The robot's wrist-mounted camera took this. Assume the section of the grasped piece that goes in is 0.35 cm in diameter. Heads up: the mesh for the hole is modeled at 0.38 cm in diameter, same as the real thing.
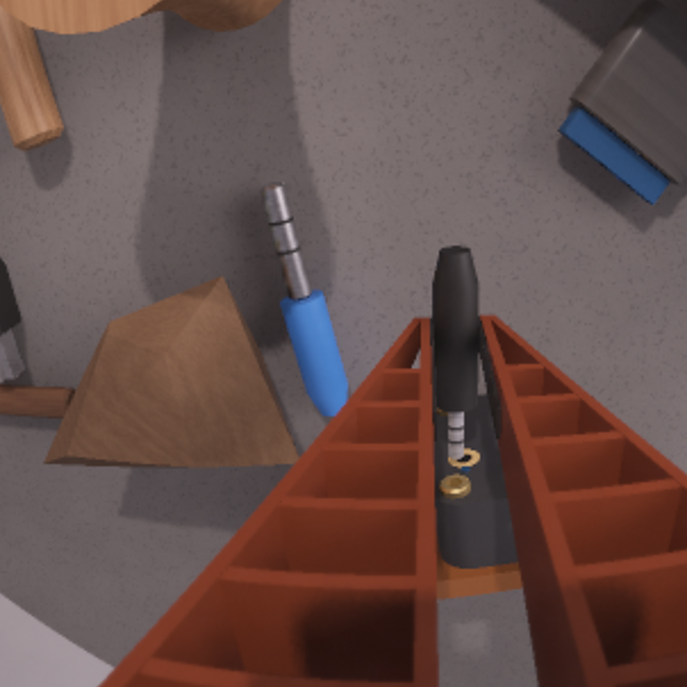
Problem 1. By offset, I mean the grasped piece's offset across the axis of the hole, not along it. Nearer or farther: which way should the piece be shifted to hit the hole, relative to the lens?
Farther
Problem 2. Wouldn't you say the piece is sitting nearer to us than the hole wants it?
Yes
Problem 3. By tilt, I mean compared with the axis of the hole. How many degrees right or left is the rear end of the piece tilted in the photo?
7° right.
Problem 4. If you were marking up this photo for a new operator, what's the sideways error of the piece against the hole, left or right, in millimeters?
Left, 2 mm
